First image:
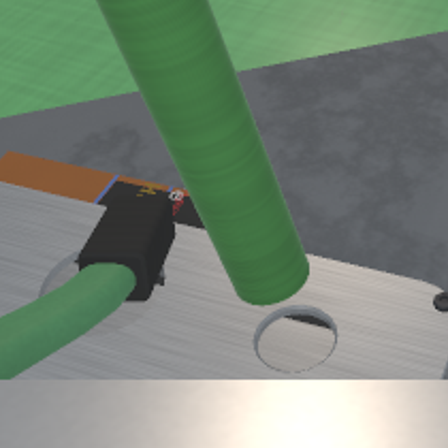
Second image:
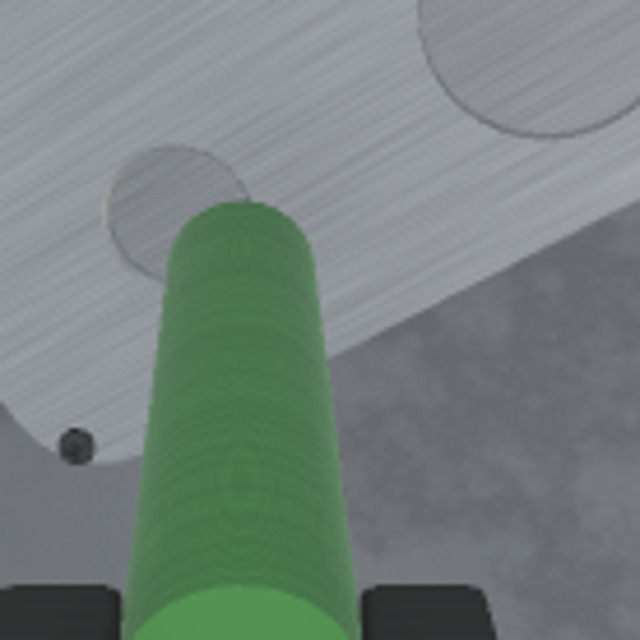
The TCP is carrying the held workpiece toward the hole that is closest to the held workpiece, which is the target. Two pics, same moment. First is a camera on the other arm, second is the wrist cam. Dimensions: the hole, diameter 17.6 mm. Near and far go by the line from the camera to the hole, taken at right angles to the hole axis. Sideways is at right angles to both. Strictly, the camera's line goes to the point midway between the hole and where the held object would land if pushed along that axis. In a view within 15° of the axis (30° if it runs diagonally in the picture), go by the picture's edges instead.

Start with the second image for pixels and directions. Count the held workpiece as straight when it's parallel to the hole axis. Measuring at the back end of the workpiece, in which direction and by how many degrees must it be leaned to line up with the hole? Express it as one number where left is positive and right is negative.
+5°

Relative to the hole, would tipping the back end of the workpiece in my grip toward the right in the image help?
No

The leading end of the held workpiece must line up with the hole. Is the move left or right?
Left

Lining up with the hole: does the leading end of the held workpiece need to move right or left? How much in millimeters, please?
9.2 mm left

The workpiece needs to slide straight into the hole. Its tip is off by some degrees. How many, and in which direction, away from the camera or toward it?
9 degrees, away from the camera.
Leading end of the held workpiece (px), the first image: [271, 275]
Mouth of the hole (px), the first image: [295, 337]
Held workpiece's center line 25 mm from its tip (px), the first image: [235, 191]
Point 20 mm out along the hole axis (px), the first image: [284, 278]
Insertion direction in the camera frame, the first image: [0.05, 0.70, 0.71]
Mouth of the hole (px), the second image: [178, 221]
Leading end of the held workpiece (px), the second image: [241, 274]
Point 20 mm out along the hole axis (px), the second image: [150, 285]
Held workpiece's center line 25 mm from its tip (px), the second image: [241, 341]
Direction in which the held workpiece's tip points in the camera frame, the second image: [0.00, -0.47, 0.88]
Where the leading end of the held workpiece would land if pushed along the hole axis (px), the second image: [253, 237]
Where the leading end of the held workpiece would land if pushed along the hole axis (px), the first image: [278, 309]
